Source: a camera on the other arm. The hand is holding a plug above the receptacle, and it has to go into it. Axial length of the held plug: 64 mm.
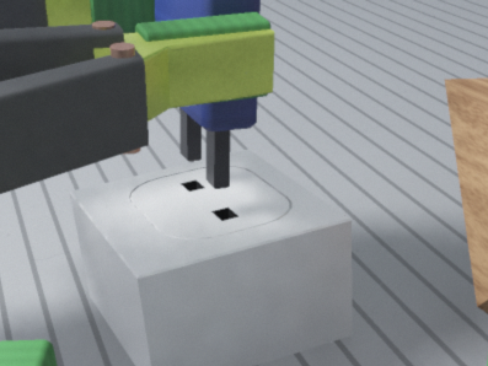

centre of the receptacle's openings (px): (208,199)
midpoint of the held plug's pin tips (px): (203,171)
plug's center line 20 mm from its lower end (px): (203,91)
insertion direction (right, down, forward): [0.08, 0.83, 0.56]
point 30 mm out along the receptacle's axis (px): (196,82)
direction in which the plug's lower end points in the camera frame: [-0.01, 0.85, 0.52]

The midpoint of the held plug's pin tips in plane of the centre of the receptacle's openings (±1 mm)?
no
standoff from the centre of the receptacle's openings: 7.3 mm
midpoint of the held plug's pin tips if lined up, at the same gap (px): (205,172)
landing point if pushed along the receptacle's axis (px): (206,197)

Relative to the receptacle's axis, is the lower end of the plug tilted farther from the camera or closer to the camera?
closer

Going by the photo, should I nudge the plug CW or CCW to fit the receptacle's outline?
Nudge it 4° CCW.

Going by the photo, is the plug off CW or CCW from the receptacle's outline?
It's off 4° CW.

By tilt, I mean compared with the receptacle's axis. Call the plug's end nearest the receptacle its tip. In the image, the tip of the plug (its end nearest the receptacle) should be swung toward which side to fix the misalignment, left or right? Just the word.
right

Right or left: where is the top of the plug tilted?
right

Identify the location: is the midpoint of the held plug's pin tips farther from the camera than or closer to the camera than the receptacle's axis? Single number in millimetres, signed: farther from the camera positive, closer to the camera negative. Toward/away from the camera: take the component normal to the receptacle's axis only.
1.2

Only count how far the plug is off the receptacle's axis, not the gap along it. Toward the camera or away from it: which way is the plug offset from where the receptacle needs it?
Away

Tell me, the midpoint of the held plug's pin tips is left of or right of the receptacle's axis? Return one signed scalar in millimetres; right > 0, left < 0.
-0.4
